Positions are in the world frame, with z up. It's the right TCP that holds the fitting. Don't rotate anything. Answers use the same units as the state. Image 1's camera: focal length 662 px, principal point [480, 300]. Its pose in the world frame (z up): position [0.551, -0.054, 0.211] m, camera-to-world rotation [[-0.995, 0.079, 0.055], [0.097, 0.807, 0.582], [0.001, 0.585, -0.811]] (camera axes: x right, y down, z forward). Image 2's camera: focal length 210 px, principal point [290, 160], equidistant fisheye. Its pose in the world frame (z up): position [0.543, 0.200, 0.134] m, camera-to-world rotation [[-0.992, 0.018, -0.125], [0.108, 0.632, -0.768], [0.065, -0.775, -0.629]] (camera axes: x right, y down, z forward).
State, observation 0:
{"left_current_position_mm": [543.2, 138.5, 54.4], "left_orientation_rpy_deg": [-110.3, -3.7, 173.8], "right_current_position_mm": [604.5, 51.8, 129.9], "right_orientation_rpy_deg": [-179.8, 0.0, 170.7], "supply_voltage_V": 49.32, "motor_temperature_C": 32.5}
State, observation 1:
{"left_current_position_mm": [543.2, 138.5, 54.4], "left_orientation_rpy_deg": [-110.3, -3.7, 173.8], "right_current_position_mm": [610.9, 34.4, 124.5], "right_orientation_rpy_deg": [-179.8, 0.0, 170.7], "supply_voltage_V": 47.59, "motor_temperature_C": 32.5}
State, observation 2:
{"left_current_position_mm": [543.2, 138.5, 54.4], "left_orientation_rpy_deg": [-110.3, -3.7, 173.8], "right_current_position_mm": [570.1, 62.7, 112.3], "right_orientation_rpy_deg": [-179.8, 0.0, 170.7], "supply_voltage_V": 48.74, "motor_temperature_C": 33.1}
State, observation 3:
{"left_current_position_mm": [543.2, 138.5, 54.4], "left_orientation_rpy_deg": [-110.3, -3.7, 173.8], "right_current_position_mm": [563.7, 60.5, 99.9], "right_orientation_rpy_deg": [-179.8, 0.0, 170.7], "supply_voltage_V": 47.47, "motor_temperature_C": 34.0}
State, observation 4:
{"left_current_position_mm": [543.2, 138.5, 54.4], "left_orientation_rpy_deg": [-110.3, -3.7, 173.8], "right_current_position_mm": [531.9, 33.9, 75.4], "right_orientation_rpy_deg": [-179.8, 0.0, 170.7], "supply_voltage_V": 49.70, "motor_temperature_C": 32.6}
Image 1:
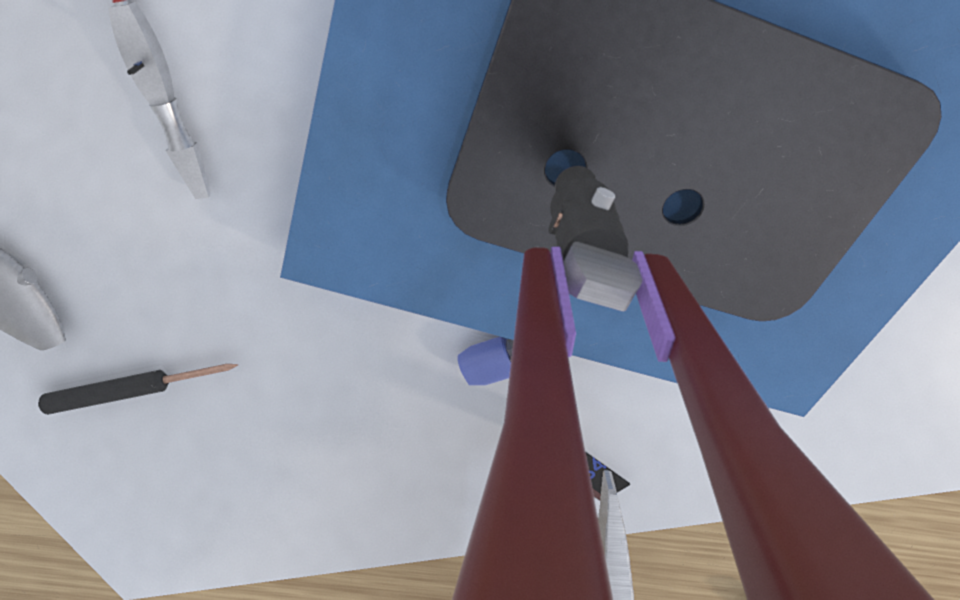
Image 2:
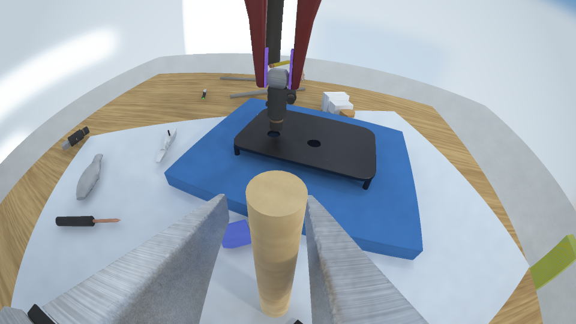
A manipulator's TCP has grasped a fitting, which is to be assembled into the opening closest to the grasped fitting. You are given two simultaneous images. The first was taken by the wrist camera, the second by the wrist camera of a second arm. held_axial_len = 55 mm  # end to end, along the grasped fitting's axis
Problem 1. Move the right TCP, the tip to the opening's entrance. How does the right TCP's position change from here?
[2.1, -1.6, -6.9]
